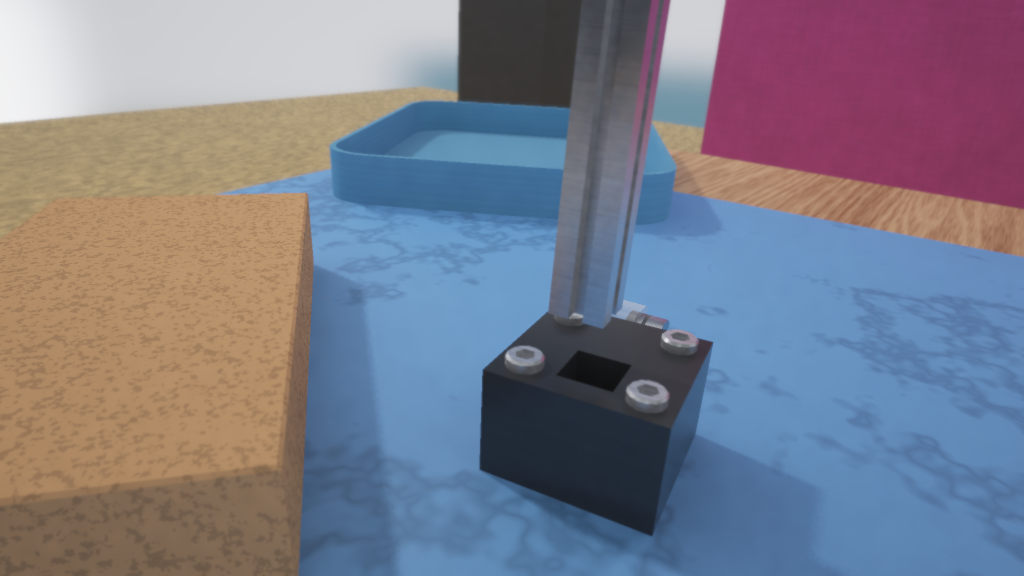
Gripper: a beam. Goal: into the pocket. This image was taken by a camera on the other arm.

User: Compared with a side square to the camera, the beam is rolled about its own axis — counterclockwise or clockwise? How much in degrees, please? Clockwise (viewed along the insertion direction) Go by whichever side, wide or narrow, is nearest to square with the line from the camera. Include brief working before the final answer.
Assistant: Across its tip, its midline runs from (559, 303) to (612, 317)
Square to the camera, that would run from (557, 306) to (614, 314)
So it's rolled about 18° clockwise
Answer: clockwise, 18°
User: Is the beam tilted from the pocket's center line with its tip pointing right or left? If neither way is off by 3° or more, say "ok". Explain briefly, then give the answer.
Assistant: Tip at (585, 310)
30 mm back along its center line: (609, 136)
If it were straight, that would be at (603, 136)
The difference has a component of 5.5 px right
At about 6.47 px/mm, that's 5.5 / 6.47 = 0.9 mm
Its back end leans asin(0.9 / 30) = 2° that way, so its tip points left
Answer: ok
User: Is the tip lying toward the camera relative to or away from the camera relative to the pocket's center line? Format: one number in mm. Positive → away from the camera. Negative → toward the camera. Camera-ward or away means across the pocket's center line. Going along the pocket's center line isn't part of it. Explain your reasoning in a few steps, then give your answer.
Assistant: Tip at (585, 310), pocket at (594, 370)
Gap along the axis ≈ 10.1 mm
Pushed straight in, it lands at (580, 360)
Its miss has a component of 7.5 px away from the camera
Scale that way ≈ 2.81 px/mm
Offset = 7.5 / 2.81 = 2.7 mm
Answer: 2.7
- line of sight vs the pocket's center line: 60°
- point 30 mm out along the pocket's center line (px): (613, 205)
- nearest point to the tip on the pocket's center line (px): (600, 318)
